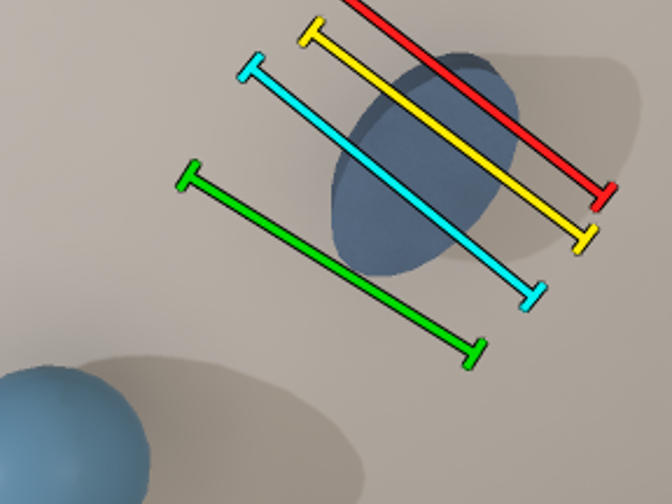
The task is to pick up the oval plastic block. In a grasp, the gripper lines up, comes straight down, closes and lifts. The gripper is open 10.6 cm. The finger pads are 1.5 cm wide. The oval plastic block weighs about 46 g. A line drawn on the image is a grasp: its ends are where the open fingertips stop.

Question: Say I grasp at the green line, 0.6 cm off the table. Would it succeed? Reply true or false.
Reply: false
